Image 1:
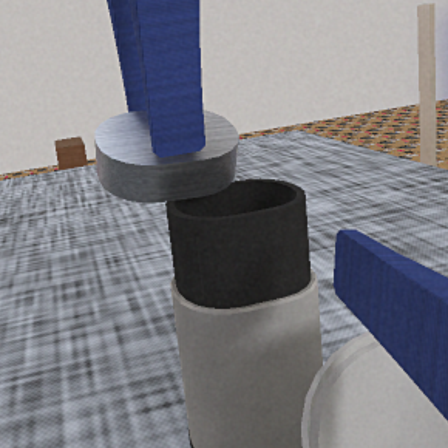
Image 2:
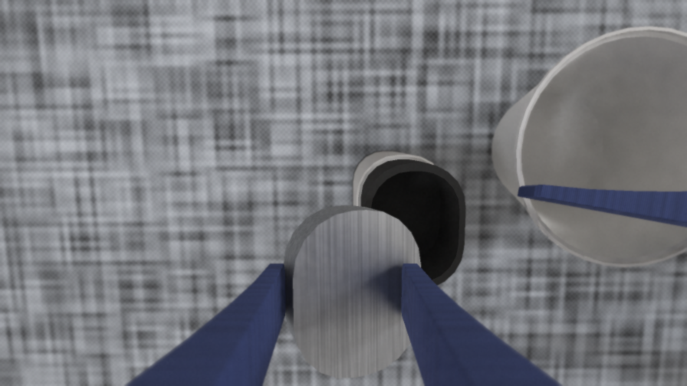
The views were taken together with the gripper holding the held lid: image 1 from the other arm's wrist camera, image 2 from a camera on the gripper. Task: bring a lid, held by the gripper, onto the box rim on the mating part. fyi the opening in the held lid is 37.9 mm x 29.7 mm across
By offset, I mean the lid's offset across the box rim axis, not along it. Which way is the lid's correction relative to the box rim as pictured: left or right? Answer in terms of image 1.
Right
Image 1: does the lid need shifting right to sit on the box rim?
yes
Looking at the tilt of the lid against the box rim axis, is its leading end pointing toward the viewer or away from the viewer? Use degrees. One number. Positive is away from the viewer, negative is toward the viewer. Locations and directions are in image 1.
+17.7
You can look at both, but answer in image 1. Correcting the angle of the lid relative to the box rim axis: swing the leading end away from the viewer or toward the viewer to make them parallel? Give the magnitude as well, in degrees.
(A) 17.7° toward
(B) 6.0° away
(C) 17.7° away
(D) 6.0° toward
A
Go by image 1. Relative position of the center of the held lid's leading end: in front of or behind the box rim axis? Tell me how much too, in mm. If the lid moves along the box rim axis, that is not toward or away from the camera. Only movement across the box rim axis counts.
15.6 mm behind
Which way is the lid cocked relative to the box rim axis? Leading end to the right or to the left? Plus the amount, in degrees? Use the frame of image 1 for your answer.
8.2° left
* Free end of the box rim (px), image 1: x=233, y=197
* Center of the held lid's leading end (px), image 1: x=165, y=168
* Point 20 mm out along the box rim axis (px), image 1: x=226, y=124
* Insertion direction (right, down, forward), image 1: [0.13, 0.97, 0.19]
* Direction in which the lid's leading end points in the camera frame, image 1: [0.01, 0.87, 0.49]
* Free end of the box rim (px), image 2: x=414, y=227
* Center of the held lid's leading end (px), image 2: x=344, y=280
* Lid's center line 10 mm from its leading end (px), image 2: x=357, y=291
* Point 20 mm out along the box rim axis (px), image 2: x=430, y=247
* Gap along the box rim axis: 5.8 mm
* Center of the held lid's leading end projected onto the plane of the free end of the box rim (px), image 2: x=344, y=273
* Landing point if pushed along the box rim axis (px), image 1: x=167, y=187
